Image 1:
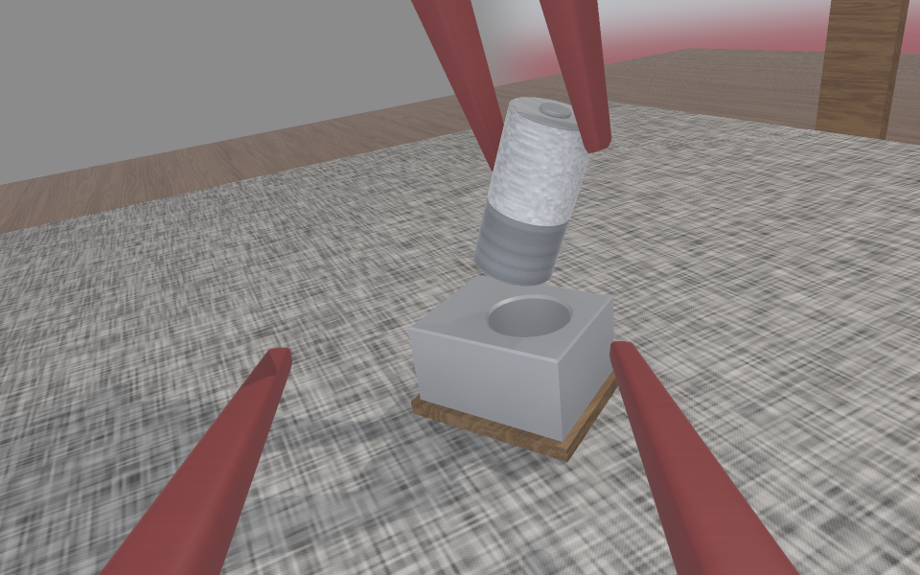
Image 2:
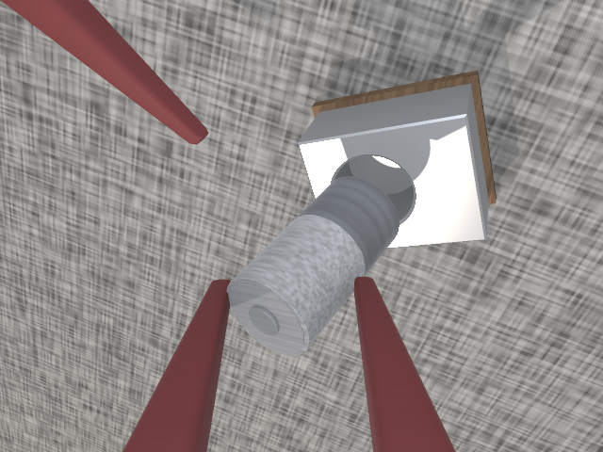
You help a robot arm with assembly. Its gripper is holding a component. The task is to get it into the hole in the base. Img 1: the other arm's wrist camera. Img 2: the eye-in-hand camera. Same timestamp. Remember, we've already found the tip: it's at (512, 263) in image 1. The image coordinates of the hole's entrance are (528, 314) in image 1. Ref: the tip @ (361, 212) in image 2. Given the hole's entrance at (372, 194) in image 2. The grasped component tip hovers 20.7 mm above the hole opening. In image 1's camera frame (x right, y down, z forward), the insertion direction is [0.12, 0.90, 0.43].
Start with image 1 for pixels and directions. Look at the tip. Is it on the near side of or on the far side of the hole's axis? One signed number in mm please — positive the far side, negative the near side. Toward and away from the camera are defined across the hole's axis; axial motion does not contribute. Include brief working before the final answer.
Image 1: tip at (512, 263), hole at (528, 314)
Image 2: tip at (361, 212), hole at (372, 194)
Let g be the gap along the axis, d the offset away from image 1's camera, and s the offset to the right in image 1
s ≈ -3.7 mm
In image 1 it looks 16.6 mm out along the axis: 0.88 g + 0.48 d = 16.6
In image 2 it looks -1.1 mm across the axis (right is positive): 0.88 d - 0.48 s = -1.1
Solving: g = 20.6 mm, d = -3.3 mm
=> -3.3
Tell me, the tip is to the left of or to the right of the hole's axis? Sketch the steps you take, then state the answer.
Tip at (512, 263), hole at (528, 314)
Gap along the axis ≈ 20.7 mm
Pushed straight in, it lands at (517, 320)
Its miss has a component of 11.1 px left
Scale that way ≈ 2.98 px/mm
Offset = 11.1 / 2.98 = 3.7 mm
=> Left
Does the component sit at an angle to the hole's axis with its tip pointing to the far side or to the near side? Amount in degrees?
7° to the far side
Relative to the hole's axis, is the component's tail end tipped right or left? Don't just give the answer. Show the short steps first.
Tip at (512, 263)
50 mm back along its center line: (554, 112)
If it were straight, that would be at (498, 104)
The difference has a component of 55.0 px right
At about 3.57 px/mm, that's 55.0 / 3.57 = 15.4 mm
Its tail end leans asin(15.4 / 50) = 18° that way, so its tip points left
=> Right
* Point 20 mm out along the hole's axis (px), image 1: (524, 260)
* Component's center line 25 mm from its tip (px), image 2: (318, 260)
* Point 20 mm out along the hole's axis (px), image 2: (360, 224)
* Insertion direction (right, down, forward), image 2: [0.28, -0.52, 0.81]
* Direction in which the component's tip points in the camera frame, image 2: [0.55, -0.56, 0.62]
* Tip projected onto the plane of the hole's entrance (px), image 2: (373, 181)
